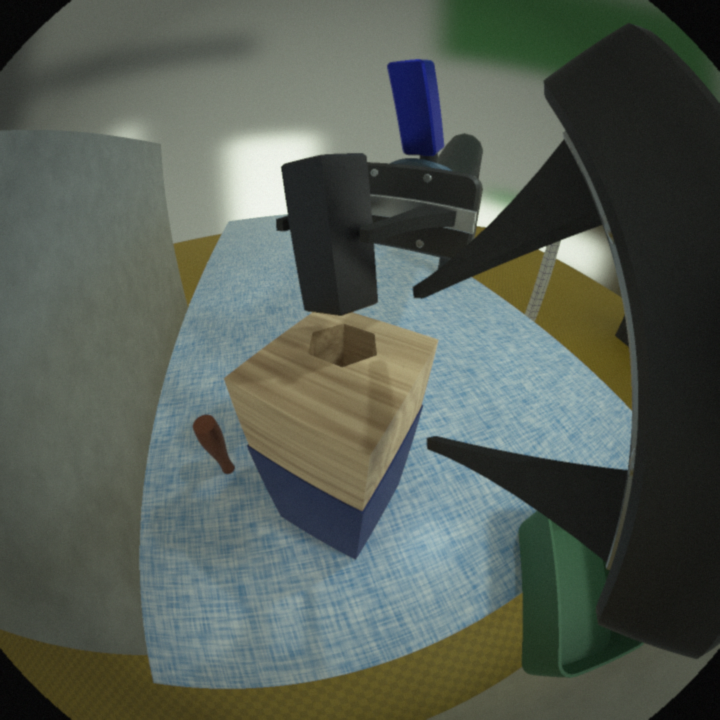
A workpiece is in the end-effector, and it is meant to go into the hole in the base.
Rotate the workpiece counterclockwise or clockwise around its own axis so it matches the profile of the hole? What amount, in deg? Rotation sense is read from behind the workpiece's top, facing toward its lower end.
clockwise, 1°
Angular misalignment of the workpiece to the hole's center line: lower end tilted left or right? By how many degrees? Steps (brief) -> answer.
Lower end at (341, 300)
50 mm back along its center line: (327, 185)
If it were straight, that would be at (343, 185)
The difference has a component of 16.8 px left
At about 2.62 px/mm, that's 16.8 / 2.62 = 6.4 mm
Its top leans asin(6.4 / 50) = 7° that way, so its lower end points right
Answer: right, 7°
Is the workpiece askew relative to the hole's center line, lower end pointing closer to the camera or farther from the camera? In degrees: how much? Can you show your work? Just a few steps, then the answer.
If it were straight, the workpiece would be seen about 63° from end-on
It's seen about 68° from end-on
Its top leans 68 - 63 = 5° farther from the camera, so its lower end points closer to the camera
Answer: closer, 5°
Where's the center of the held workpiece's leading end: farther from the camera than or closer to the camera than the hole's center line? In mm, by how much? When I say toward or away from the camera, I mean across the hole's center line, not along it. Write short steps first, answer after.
Lower end at (341, 300), hole at (343, 343)
Gap along the axis ≈ 22.0 mm
Pushed straight in, it lands at (341, 341)
Its miss has a component of 2.0 px farther from the camera
Scale that way ≈ 1.19 px/mm
Offset = 2.0 / 1.19 = 1.7 mm
Answer: farther, 1.7 mm
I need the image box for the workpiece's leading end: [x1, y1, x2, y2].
[308, 288, 374, 315]
